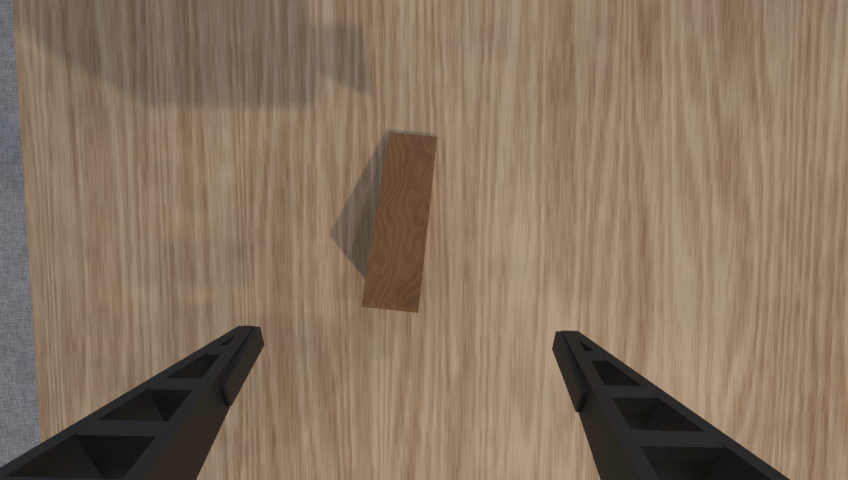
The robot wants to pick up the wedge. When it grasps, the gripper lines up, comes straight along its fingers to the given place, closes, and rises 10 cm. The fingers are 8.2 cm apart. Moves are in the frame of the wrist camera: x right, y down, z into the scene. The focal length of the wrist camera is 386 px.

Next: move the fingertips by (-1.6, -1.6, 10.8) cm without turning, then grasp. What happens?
It's held firmly, and lifts cleanly.
